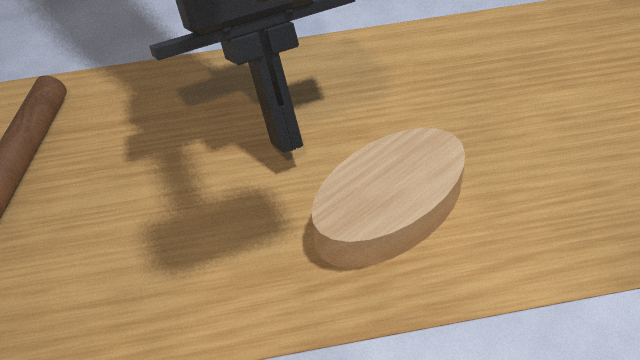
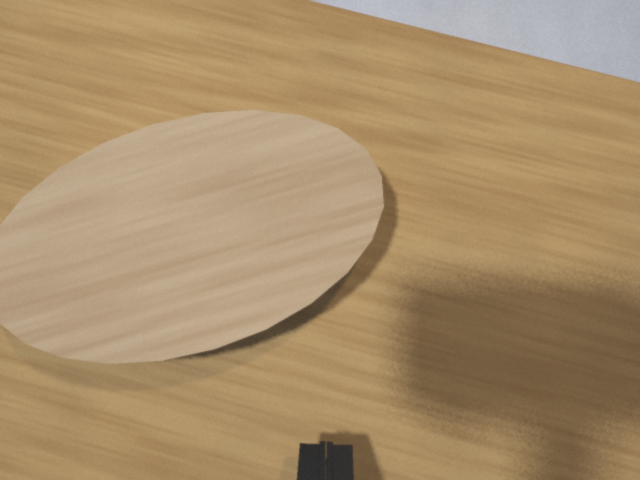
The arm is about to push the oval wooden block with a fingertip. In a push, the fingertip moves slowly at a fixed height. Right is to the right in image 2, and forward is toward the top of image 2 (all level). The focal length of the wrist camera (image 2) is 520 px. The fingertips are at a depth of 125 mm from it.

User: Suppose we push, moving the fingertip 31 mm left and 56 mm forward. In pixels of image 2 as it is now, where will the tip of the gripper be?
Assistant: [200, 245]

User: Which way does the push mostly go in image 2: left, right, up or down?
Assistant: up

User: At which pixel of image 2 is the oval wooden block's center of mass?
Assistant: [194, 238]

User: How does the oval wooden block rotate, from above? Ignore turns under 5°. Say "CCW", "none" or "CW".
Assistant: none
